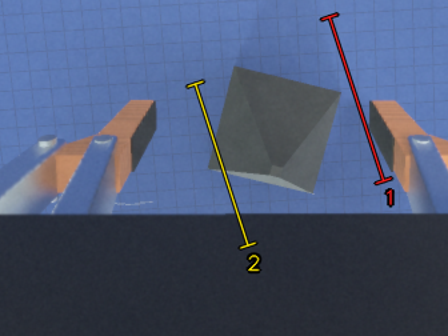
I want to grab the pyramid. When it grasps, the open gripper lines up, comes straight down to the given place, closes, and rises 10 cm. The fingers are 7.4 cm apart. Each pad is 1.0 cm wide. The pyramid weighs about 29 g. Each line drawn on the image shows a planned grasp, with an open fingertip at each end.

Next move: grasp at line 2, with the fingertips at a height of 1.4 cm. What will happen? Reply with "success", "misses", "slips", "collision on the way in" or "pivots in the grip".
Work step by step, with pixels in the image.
Open fingertips: (195, 84) and (248, 245)
Way in: clear.
The fingers overlap it by 0.3 cm from their tips.
They meet a corner or a slope.
That's too steep for friction to hold.
Answer: slips
